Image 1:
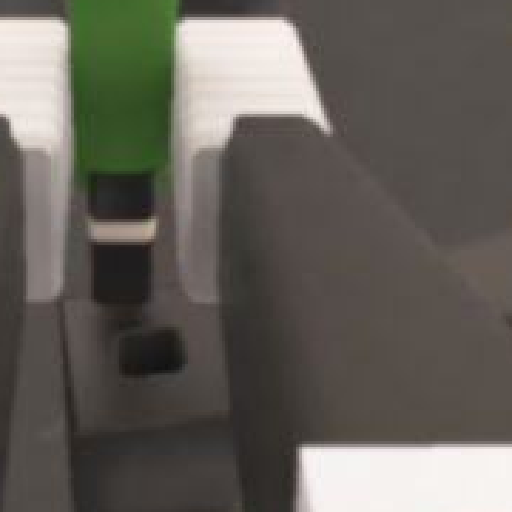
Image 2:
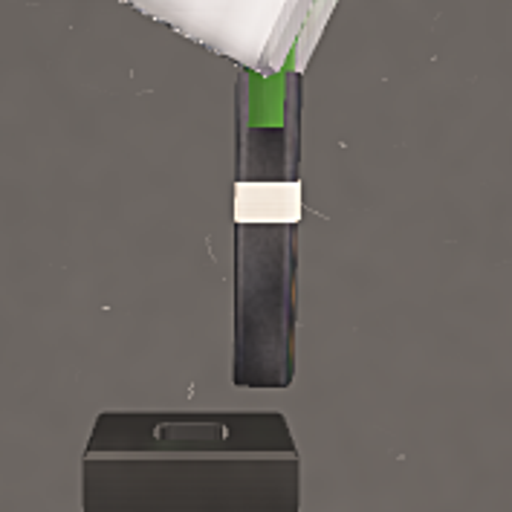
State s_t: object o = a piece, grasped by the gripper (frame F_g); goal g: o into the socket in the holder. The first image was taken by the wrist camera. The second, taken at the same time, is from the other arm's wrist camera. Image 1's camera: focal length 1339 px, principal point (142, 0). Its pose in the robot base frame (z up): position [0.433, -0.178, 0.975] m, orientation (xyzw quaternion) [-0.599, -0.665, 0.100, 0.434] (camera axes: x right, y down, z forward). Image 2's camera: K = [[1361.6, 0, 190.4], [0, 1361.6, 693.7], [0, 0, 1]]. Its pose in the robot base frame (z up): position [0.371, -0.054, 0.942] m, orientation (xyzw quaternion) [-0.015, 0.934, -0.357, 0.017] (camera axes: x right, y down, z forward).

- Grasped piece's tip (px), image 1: (121, 288)
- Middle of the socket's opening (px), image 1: (150, 352)
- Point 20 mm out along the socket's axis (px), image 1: (154, 213)
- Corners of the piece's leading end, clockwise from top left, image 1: (91, 269), (151, 269), (152, 306), (91, 307)
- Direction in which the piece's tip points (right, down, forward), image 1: [-0.01, 0.70, 0.71]
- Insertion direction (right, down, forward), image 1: [-0.01, 0.70, 0.71]
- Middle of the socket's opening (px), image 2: (190, 430)
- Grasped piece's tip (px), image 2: (264, 381)
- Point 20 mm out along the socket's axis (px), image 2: (190, 91)
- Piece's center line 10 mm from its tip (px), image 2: (267, 218)
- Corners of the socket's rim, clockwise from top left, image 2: (158, 422), (222, 422), (224, 439), (156, 439)
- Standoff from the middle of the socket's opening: 0.29 cm
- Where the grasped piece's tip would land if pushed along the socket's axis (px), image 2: (263, 425)
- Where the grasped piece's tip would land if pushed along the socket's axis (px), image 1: (121, 306)
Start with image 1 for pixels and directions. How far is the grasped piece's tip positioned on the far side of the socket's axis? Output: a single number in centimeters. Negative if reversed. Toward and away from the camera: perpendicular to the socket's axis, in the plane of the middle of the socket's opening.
0.44
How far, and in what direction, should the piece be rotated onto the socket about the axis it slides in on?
7 degrees counterclockwise
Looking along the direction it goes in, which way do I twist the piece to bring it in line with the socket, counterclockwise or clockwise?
Twist it 7° counterclockwise.
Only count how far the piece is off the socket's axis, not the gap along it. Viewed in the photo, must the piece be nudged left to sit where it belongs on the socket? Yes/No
No
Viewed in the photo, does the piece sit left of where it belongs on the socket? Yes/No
Yes
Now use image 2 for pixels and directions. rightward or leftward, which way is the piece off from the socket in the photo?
rightward
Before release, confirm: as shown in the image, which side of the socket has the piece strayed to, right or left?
Right
